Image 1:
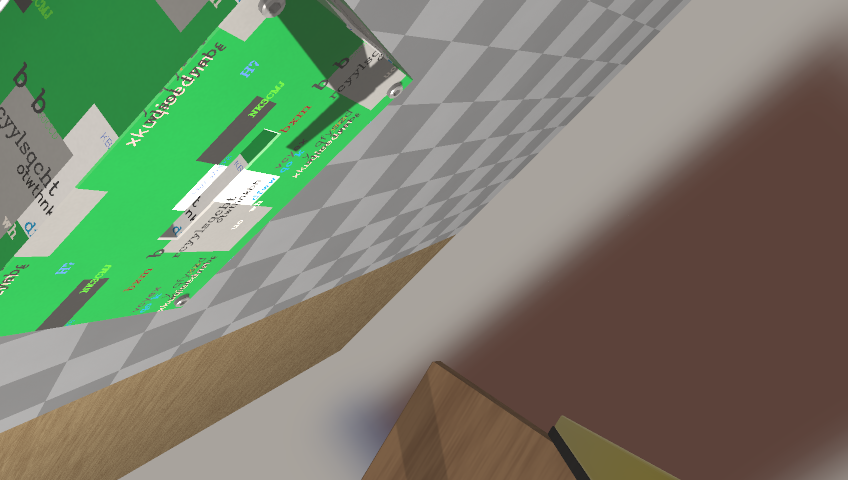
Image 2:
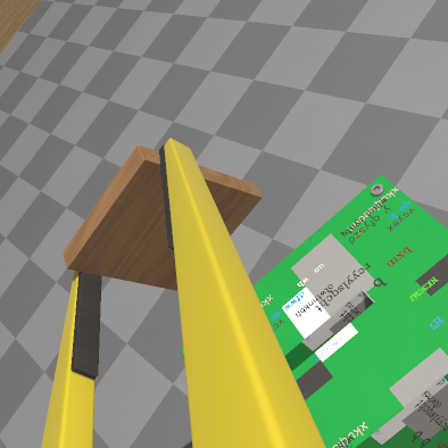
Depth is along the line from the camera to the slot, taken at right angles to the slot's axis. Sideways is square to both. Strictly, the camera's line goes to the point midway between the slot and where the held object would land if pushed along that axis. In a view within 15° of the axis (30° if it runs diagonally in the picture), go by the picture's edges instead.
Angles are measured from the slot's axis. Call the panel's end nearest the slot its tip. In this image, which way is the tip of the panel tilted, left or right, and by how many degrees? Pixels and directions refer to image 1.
Left, 16 degrees
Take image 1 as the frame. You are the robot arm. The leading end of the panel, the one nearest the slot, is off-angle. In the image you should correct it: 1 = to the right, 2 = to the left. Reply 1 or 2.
1
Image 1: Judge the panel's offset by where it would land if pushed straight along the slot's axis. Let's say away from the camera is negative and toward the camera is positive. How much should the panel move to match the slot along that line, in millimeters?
-5 mm
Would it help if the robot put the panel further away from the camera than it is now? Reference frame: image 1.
Yes
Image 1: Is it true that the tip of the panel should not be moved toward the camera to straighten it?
No
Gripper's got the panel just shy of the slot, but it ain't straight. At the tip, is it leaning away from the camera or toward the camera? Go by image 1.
Away
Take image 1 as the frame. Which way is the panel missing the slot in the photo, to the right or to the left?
It's missing it to the left.
